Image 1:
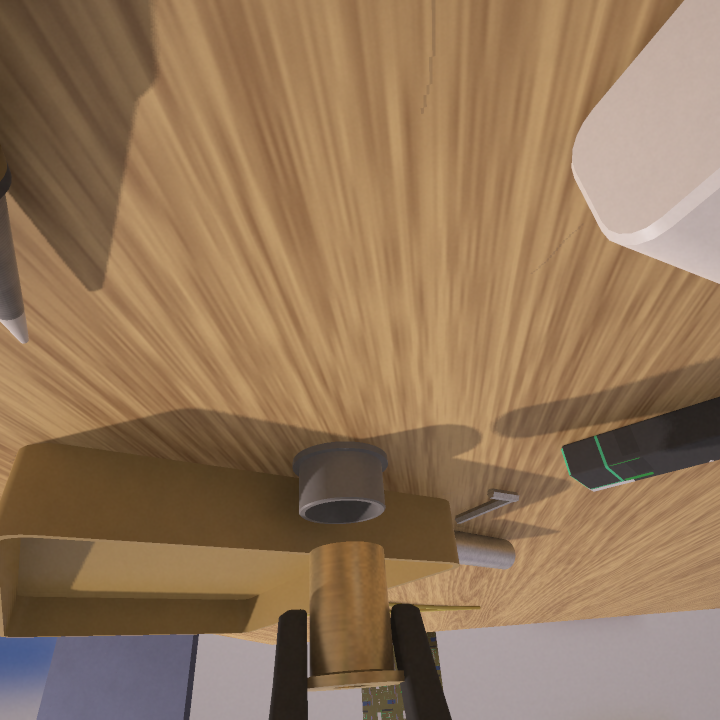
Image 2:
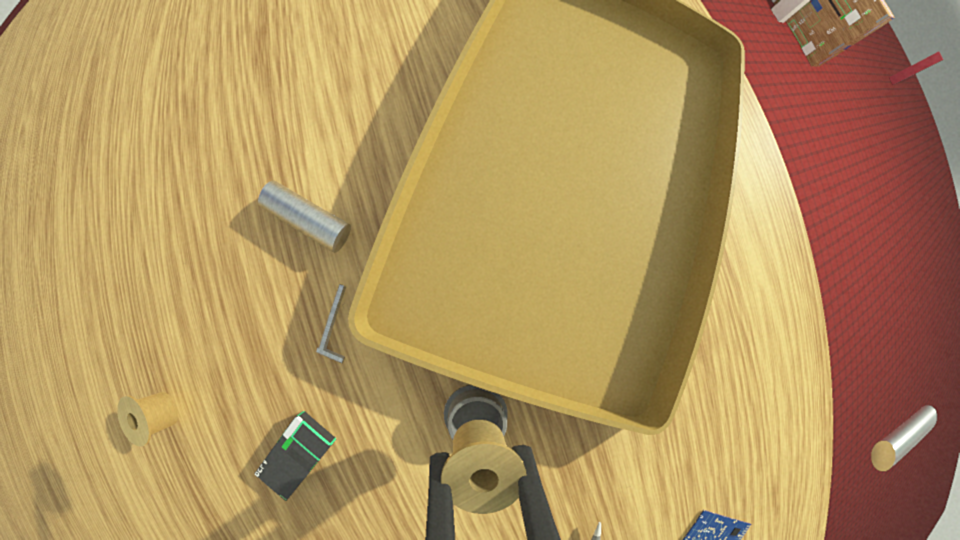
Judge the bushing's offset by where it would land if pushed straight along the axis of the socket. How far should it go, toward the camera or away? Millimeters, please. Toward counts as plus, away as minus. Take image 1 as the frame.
-3 mm

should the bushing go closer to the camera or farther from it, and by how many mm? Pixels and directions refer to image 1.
farther from the camera, 3 mm

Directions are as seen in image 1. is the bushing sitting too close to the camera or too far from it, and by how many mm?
too close to the camera, 3 mm

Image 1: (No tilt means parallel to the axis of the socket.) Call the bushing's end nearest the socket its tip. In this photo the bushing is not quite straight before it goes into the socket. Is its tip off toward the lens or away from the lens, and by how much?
Away from the lens, 2°

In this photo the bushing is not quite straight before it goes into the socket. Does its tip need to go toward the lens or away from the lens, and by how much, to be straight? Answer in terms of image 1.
Toward the lens, 2°

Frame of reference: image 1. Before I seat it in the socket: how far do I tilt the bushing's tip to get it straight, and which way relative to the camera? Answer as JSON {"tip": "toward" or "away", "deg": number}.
{"tip": "toward", "deg": 2}

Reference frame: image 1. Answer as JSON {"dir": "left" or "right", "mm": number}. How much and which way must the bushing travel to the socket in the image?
{"dir": "left", "mm": 1}
